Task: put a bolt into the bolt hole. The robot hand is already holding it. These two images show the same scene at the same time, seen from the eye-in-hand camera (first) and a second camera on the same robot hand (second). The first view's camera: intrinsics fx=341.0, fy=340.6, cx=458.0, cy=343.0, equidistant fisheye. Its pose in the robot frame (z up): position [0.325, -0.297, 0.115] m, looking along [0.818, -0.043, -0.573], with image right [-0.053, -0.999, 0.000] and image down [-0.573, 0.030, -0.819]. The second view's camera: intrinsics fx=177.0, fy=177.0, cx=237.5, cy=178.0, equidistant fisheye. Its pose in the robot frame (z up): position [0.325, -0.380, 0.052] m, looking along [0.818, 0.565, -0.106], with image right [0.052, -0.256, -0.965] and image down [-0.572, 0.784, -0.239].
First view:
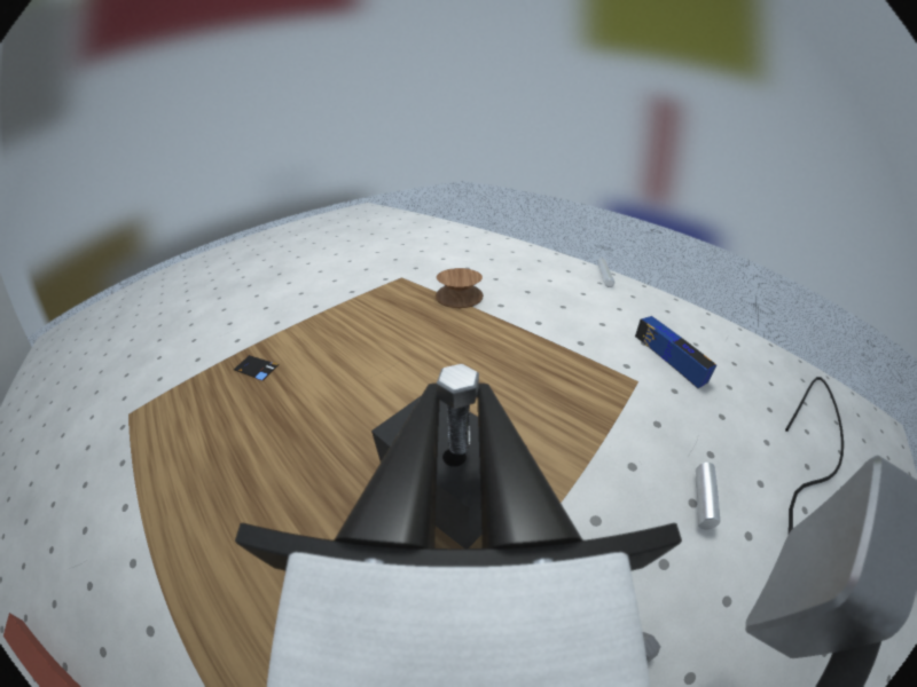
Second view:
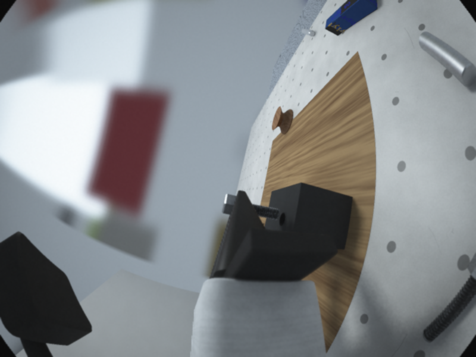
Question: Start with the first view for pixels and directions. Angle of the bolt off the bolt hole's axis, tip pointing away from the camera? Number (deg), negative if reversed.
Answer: 0.6

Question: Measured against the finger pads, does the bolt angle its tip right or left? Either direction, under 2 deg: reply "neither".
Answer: neither

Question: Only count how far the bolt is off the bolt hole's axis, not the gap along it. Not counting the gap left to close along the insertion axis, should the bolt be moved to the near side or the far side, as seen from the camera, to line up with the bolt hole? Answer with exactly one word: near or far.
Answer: near

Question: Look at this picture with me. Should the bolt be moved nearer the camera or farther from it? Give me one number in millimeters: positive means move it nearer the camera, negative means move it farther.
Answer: +1.9 mm

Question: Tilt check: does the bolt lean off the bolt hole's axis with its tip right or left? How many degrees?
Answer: Right, 0.5 deg

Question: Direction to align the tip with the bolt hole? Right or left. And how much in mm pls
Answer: Left, 1.8 mm

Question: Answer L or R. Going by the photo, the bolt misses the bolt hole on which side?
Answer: R
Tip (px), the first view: (458, 447)
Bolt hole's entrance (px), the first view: (454, 457)
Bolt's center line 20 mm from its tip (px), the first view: (458, 412)
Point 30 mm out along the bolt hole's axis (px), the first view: (453, 404)
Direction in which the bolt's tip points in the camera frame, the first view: [0.01, 0.81, 0.58]
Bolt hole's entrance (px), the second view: (282, 219)
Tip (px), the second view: (277, 214)
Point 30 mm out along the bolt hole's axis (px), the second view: (239, 210)
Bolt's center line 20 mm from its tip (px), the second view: (249, 208)
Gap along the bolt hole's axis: 4.1 mm
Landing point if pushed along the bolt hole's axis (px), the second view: (282, 215)
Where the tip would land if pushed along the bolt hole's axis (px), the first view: (458, 453)
